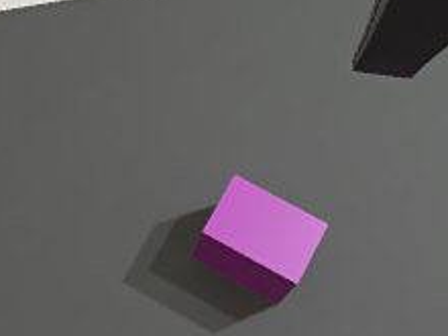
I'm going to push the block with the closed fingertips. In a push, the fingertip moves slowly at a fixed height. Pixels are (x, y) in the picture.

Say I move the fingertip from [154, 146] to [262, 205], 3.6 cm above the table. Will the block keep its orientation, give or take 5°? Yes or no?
No
